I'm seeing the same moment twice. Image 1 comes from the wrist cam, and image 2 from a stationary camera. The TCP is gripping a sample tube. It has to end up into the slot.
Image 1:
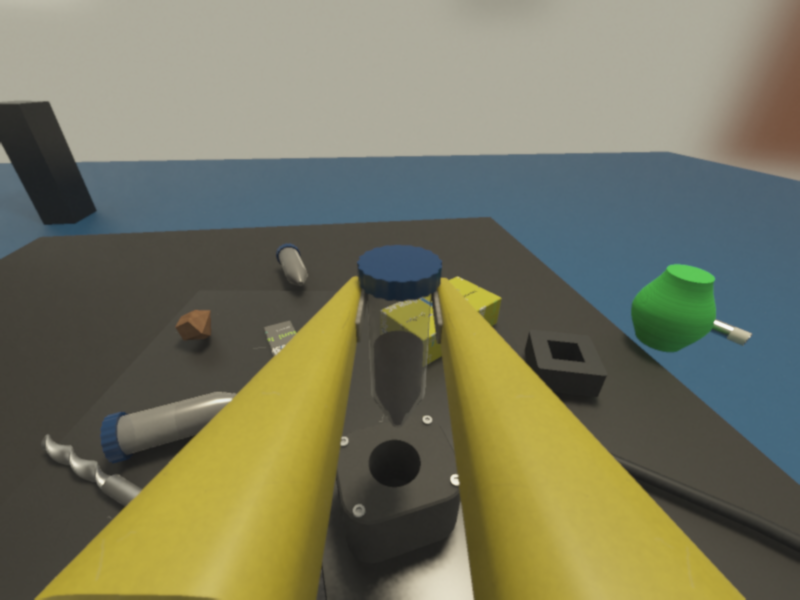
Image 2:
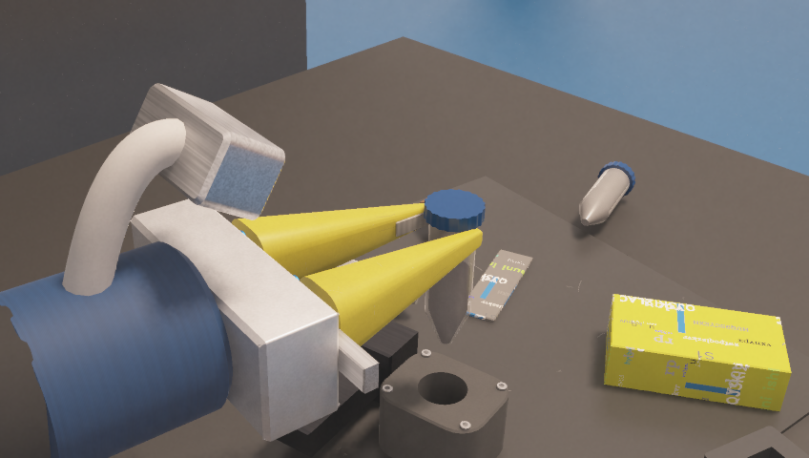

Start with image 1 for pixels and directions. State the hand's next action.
Shift the sample tube 1.1 mm farther from the camera. Then push it straight in.
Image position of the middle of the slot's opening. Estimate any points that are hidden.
(394, 462)
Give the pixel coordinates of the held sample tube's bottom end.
(397, 422)
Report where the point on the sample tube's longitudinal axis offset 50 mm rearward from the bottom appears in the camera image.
(399, 310)
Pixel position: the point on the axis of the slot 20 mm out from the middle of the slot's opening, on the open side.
(394, 429)
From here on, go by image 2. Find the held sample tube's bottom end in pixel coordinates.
(445, 342)
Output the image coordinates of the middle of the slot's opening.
(442, 388)
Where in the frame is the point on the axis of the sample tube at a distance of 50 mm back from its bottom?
(452, 239)
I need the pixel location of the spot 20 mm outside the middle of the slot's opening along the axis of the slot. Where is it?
(445, 351)
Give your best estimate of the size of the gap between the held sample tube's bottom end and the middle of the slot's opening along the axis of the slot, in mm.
25.5 mm
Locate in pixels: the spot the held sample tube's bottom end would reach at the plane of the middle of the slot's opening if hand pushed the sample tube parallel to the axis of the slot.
(442, 390)
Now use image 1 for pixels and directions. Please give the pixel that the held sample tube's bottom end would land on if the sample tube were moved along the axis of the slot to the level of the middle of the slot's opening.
(396, 464)
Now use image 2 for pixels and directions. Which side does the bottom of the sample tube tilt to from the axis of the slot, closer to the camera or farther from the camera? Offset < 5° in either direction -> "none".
none
